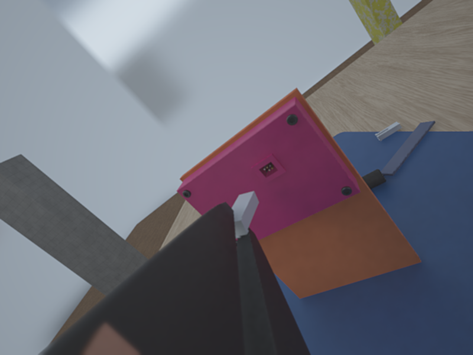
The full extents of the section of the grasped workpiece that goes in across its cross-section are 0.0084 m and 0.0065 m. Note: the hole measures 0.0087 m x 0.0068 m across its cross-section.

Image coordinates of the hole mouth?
[268, 169]

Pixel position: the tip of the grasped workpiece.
[249, 198]

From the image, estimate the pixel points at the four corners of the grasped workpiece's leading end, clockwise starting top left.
[239, 194], [254, 190], [259, 201], [244, 205]

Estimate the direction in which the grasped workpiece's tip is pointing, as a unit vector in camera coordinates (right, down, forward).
[0.28, -0.41, 0.87]

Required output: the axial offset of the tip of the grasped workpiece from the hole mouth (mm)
22

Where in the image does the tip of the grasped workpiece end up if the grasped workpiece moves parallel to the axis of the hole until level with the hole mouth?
[255, 176]

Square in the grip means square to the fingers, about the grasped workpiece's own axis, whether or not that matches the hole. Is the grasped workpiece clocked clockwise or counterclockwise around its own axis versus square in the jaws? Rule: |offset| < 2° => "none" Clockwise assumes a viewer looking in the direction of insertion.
clockwise

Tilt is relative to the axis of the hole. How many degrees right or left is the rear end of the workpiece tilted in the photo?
6° left.

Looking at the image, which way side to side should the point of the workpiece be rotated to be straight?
Left

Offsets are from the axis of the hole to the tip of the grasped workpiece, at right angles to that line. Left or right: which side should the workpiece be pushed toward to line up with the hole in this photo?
right

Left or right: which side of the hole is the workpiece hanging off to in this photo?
left

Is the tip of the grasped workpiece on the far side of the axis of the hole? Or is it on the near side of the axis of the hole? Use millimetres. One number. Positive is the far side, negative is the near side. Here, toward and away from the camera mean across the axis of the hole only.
+6

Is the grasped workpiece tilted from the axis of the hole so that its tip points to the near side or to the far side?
far side

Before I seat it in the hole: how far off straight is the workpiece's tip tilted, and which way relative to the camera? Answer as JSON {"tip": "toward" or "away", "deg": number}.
{"tip": "away", "deg": 6}

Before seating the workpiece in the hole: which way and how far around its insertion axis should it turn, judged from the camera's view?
counterclockwise 16°
